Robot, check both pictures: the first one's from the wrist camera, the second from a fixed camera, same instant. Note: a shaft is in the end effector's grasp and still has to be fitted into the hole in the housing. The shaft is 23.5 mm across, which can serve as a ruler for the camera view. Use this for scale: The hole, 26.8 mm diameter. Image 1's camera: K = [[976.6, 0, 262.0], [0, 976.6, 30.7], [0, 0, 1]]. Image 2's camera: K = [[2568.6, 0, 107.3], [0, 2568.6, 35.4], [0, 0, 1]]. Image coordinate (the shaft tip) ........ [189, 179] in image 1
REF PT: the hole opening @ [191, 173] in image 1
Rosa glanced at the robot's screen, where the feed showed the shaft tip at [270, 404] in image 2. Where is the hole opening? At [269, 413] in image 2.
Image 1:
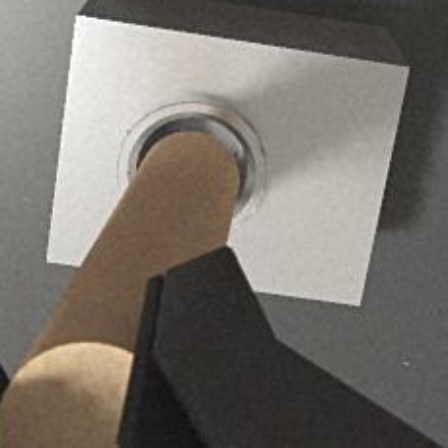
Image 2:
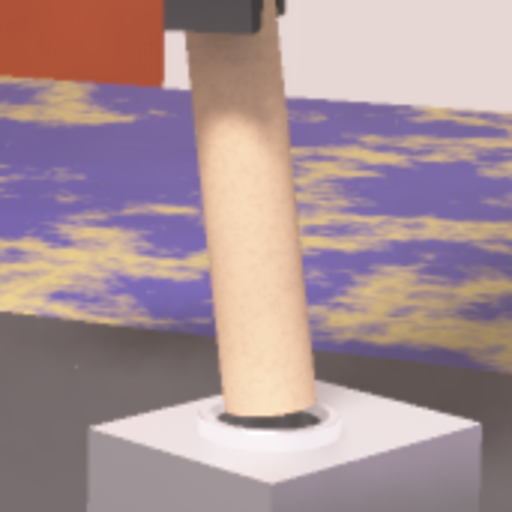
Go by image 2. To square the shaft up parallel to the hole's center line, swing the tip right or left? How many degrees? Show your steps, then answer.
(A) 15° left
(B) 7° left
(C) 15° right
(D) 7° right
Tip at [270, 404]
50 mm back along its center line: [250, 210]
If it were straight, that would be at [274, 210]
The difference has a component of 24.5 px left
At about 3.98 px/mm, that's 24.5 / 3.98 = 6.2 mm
Its tail end leans asin(6.2 / 50) = 7° that way, so its tip points right
=> B
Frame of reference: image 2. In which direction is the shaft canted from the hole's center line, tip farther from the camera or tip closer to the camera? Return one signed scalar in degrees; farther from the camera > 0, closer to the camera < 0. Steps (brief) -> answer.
If it were straight, the shaft would be seen about 75° from end-on
It's seen about 76° from end-on
Its tail end leans 76 - 75 = 1° farther from the camera, so its tip points closer to the camera
=> -1
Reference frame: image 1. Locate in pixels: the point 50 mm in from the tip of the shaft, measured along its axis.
[159, 256]
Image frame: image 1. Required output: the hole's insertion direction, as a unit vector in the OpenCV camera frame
[-0.02, -0.24, 0.97]
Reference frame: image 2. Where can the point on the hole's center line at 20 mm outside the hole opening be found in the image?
[270, 336]
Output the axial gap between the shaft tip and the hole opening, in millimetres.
2.6 mm
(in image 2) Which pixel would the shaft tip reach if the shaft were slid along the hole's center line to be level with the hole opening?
[270, 413]
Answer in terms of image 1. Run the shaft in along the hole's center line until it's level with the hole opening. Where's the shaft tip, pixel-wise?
[190, 175]
